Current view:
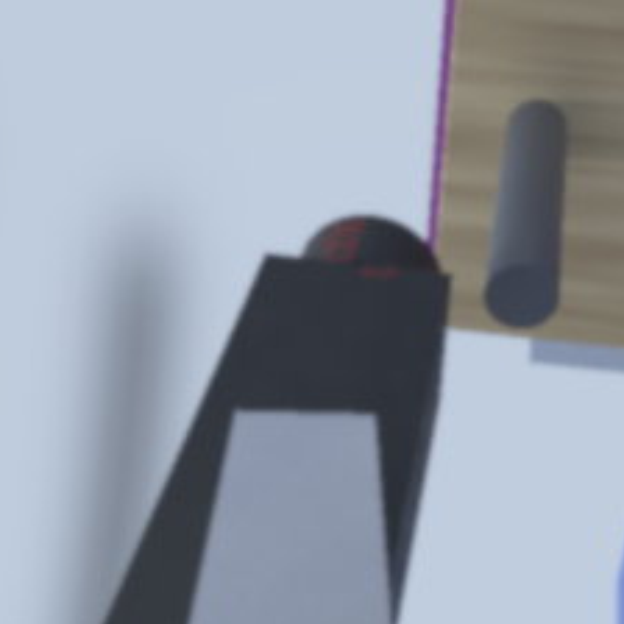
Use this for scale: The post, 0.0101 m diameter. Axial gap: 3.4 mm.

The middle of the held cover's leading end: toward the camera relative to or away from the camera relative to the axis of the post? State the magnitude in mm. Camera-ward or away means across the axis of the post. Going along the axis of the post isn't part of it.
Toward, 1 mm

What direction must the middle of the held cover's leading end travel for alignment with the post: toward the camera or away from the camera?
Away

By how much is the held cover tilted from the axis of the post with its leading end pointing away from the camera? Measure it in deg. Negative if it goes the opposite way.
1

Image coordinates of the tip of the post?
(521, 297)

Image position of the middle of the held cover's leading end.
(370, 280)

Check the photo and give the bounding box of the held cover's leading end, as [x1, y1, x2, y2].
[298, 213, 443, 342]

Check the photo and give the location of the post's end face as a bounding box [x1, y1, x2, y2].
[483, 264, 559, 329]

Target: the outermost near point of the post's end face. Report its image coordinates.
(528, 264)

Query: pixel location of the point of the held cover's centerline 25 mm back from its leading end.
(337, 391)

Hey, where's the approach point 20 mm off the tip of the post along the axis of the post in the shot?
(513, 386)

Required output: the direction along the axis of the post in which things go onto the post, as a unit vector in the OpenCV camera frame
[0.14, -0.66, 0.74]

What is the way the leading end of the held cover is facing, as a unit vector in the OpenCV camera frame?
[0.16, -0.65, 0.75]

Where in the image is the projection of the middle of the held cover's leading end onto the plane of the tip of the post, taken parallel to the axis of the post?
(374, 266)

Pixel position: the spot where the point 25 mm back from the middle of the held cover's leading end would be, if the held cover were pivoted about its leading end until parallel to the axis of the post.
(340, 394)

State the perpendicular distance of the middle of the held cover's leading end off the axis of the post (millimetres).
20 mm
